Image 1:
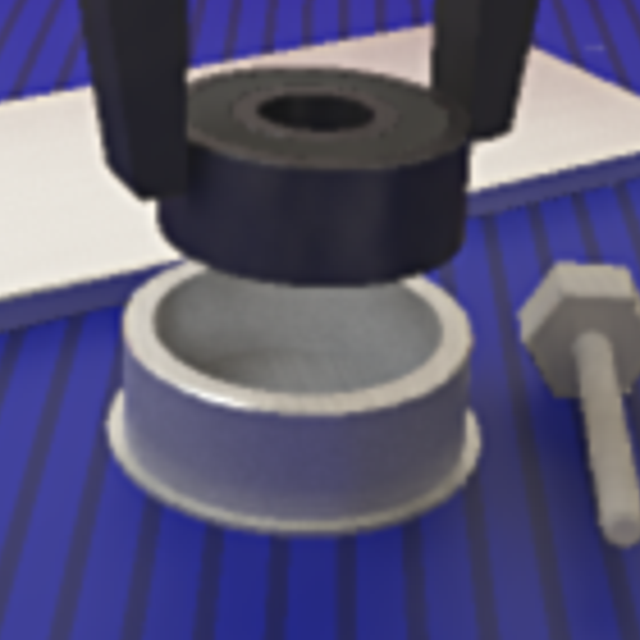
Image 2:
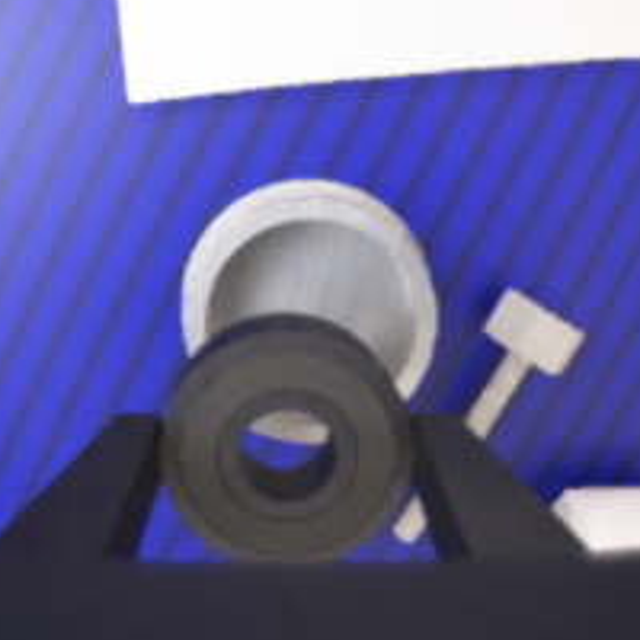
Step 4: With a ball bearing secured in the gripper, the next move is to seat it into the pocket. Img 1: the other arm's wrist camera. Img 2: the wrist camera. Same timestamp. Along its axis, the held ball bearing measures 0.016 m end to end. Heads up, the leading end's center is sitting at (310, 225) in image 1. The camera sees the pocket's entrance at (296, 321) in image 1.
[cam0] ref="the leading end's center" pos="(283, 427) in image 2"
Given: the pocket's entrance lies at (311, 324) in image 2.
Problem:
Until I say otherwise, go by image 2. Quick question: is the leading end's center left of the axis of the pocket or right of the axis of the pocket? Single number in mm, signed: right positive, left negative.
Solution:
-7
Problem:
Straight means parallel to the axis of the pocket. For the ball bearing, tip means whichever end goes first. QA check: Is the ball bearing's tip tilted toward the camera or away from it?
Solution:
The tip is tilted 2° away from the camera.
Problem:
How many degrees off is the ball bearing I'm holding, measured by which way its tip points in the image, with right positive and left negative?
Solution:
-2°
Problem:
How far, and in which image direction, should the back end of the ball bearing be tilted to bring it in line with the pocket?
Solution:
2° to the left
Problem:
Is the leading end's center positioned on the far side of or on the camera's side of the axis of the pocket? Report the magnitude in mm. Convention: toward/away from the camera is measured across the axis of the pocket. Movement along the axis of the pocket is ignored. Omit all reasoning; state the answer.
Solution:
far side, 12 mm
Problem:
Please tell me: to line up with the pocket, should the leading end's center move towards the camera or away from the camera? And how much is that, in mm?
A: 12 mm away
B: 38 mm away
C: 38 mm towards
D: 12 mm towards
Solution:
D
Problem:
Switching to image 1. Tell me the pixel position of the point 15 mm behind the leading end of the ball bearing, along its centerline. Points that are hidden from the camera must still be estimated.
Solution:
(315, 115)
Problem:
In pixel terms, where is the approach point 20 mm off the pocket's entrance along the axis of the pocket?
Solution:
(301, 191)
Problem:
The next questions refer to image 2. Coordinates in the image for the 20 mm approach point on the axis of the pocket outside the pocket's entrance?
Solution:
(315, 351)
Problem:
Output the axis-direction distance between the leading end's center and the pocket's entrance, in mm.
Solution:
22 mm
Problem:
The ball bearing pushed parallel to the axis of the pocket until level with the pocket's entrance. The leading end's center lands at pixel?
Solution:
(282, 389)
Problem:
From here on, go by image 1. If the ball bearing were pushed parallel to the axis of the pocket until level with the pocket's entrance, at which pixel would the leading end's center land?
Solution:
(304, 371)
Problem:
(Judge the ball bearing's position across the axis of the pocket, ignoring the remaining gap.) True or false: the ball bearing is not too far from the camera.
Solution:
True
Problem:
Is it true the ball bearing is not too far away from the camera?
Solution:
Yes
